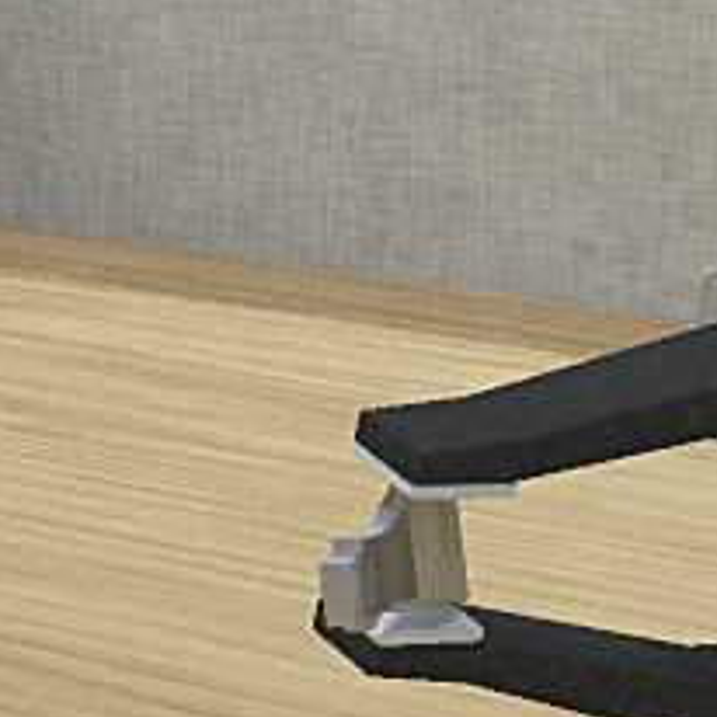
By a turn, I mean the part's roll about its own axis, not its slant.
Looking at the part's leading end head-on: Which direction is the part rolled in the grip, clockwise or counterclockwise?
Counterclockwise
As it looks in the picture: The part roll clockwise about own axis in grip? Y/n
No
